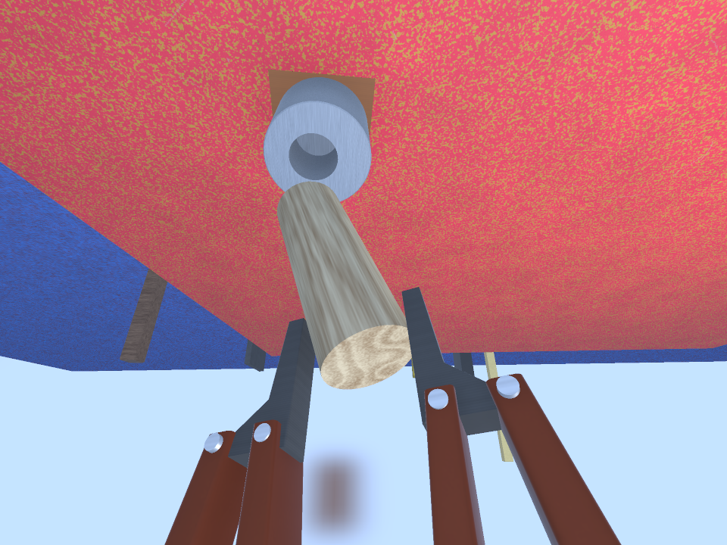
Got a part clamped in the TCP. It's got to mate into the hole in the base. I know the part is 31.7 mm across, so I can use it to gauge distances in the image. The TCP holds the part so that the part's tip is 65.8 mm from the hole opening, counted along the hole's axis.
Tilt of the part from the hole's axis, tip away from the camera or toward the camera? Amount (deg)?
6 degrees away
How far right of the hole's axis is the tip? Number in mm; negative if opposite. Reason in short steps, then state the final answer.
Tip at [308, 210], hole at [313, 157]
Gap along the axis ≈ 65.8 mm
Pushed straight in, it lands at [317, 154]
Its miss has a component of 3.1 px right
Scale that way ≈ 1.56 px/mm
Offset = 3.1 / 1.56 = 2.0 mm
=> 2.0
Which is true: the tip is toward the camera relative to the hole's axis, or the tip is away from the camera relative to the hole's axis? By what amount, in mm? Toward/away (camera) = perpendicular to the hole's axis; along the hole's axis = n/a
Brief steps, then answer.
Tip at [308, 210], hole at [313, 157]
Gap along the axis ≈ 65.8 mm
Pushed straight in, it lands at [317, 154]
Its miss has a component of 3.8 px toward the camera
Scale that way ≈ 1.46 px/mm
Offset = 3.8 / 1.46 = 2.6 mm
=> 2.6 mm toward
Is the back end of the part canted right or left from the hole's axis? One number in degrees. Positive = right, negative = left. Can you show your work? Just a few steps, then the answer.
Tip at [308, 210]
50 mm back along its center line: [335, 273]
If it were straight, that would be at [298, 280]
The difference has a component of 34.7 px right
At about 2.53 px/mm, that's 34.7 / 2.53 = 13.7 mm
Its back end leans asin(13.7 / 50) = 16° that way, so its tip points left
=> 16
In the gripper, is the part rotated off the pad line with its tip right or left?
Left
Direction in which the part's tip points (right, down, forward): [-0.32, -0.64, 0.70]
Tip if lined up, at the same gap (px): [304, 214]
